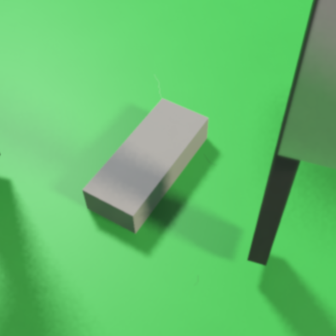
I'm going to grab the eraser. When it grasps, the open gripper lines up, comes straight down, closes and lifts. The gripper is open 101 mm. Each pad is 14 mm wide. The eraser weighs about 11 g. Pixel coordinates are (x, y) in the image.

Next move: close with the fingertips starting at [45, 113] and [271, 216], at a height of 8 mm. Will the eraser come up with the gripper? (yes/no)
yes
